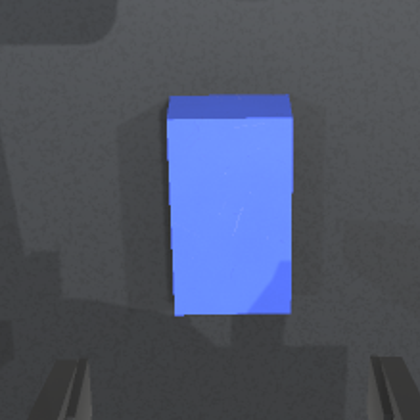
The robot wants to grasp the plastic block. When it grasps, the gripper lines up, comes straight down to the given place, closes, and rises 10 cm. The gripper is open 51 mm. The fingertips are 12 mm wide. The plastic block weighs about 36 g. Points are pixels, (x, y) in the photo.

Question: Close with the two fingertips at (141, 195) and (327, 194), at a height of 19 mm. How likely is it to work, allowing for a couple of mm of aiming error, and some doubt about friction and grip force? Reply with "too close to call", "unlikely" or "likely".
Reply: too close to call
